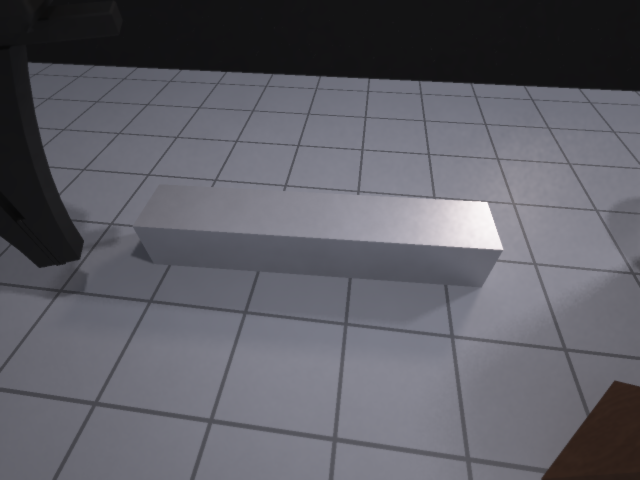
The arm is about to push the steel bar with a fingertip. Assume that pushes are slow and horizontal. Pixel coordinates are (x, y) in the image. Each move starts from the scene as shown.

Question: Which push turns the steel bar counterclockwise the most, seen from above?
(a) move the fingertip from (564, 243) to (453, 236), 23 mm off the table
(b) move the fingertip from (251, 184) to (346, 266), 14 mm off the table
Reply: (b)

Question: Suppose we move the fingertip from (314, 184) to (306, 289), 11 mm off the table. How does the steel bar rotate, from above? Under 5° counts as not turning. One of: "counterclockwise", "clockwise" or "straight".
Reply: counterclockwise

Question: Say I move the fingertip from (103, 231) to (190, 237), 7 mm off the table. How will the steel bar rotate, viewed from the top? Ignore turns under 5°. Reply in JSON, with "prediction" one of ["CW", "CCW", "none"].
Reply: {"prediction": "none"}

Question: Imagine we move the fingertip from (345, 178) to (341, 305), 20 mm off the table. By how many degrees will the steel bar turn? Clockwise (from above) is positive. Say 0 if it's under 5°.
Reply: 42

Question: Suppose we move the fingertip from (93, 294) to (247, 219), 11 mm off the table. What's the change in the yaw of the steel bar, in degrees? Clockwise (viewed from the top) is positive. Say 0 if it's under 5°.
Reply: 23

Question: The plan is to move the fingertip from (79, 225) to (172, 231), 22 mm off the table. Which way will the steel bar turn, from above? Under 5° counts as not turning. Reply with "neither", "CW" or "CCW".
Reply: neither

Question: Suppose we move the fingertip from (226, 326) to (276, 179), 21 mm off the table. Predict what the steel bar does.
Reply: It slides, and turns clockwise by about 40° (seen from above).

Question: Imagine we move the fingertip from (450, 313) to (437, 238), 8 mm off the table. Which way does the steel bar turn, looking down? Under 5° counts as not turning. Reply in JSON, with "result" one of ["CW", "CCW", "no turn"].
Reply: {"result": "CCW"}

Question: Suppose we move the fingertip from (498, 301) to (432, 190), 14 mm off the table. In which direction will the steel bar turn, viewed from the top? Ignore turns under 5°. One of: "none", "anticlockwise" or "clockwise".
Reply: anticlockwise

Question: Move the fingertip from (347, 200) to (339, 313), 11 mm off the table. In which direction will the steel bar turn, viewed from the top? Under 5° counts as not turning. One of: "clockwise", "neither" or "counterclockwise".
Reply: clockwise
